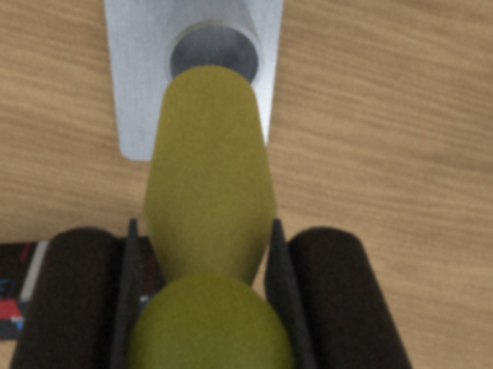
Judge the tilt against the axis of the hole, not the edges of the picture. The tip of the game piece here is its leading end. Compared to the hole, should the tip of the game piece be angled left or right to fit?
Left.
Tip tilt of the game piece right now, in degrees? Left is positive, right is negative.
-3°
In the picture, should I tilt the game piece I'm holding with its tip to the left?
Yes
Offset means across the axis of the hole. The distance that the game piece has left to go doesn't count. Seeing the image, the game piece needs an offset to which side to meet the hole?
The right
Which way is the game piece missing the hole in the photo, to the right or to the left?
It's missing it to the left.
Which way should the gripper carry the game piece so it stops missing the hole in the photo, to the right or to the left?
It should carry it to the right.
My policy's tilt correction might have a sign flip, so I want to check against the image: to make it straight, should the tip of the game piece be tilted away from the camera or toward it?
The tip should be tilted toward the camera.
